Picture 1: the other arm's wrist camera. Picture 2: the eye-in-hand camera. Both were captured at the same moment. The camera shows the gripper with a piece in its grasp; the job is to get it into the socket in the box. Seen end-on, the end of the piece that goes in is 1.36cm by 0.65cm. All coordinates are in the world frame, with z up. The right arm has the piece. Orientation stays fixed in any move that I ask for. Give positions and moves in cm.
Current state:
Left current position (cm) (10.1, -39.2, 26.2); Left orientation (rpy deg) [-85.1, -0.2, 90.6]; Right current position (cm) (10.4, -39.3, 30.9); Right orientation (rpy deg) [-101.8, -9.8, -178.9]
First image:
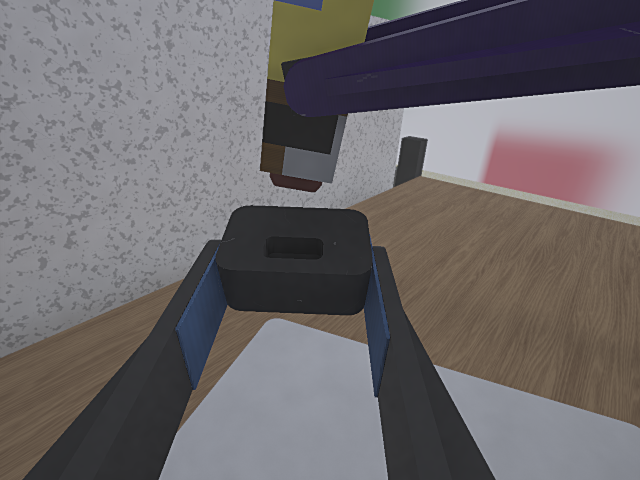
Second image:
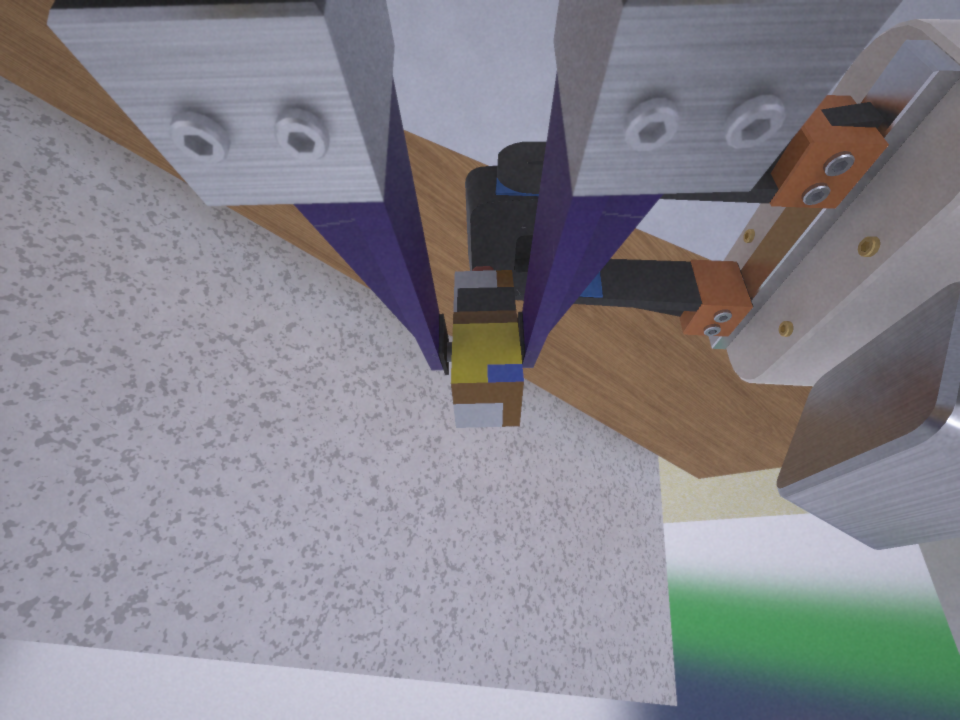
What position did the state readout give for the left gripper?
(10.1, -39.2, 26.2)
